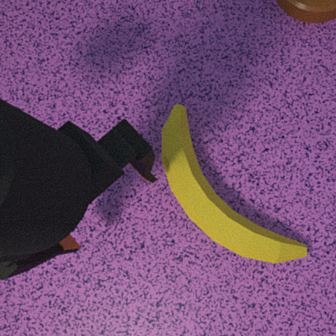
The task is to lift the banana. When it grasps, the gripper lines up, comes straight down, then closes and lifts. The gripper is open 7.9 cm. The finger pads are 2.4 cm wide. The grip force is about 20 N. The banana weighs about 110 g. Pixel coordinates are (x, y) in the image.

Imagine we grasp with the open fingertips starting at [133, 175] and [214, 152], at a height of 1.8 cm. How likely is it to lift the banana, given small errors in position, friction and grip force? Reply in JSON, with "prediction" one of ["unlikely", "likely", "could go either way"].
{"prediction": "could go either way"}
